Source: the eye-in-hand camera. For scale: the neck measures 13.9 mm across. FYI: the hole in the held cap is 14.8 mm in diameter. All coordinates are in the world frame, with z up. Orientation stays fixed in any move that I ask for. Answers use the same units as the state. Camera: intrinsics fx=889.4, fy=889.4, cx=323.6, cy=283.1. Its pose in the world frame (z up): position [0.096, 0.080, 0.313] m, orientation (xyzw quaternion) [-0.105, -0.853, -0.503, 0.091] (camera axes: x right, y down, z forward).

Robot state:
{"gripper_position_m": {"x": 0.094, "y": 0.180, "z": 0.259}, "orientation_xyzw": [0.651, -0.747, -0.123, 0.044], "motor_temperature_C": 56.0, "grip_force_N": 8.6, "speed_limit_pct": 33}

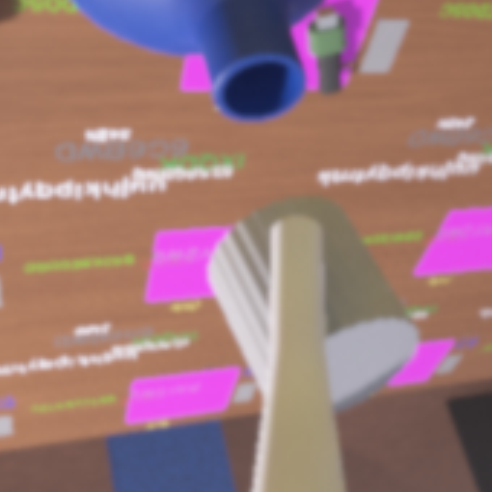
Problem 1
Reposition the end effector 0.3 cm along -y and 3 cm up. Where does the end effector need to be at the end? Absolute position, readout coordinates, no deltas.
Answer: {"x": 0.094, "y": 0.177, "z": 0.289}
